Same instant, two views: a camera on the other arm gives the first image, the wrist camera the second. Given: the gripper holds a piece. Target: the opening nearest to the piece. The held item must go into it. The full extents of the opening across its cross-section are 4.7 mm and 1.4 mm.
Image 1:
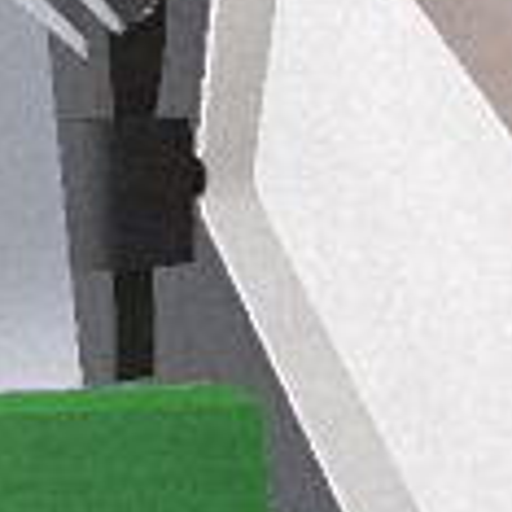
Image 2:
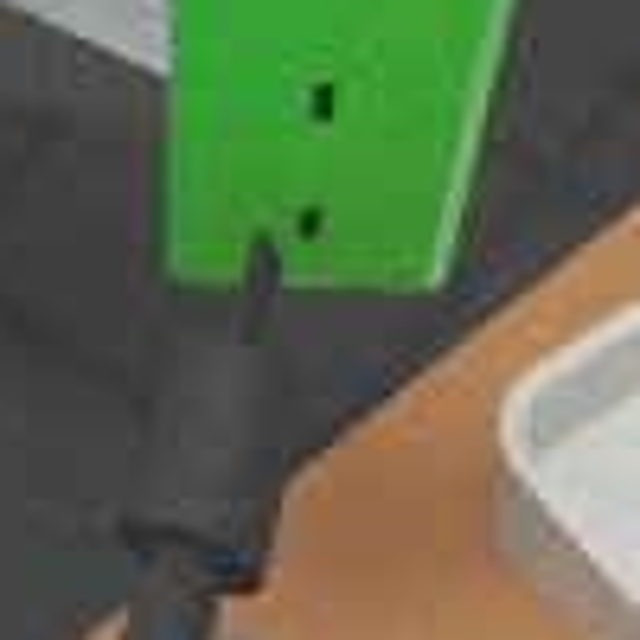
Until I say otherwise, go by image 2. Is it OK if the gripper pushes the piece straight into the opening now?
Not yet. Tilt the piece's tail end 12 degrees right, pivoting on its tip. Roll it 24 degrees clockwise, as seen from its tail end. Move the piece 3 mm right and 2 mm closer to the camera. Then guide it straight in.
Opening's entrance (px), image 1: (111, 387)
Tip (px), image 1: (134, 379)
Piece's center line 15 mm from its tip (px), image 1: (129, 211)
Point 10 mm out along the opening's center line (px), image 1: (105, 277)
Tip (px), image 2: (270, 244)
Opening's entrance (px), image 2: (309, 224)
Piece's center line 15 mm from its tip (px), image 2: (220, 440)
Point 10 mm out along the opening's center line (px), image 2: (309, 357)
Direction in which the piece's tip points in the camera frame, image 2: [0.25, -0.78, 0.57]
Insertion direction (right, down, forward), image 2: [0.03, -0.81, 0.58]
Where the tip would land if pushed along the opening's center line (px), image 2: (270, 235)
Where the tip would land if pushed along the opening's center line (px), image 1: (134, 387)
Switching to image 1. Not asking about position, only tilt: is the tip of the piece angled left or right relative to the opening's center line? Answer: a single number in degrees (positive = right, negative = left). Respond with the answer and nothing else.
-1
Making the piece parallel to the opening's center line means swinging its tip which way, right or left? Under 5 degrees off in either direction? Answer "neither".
neither
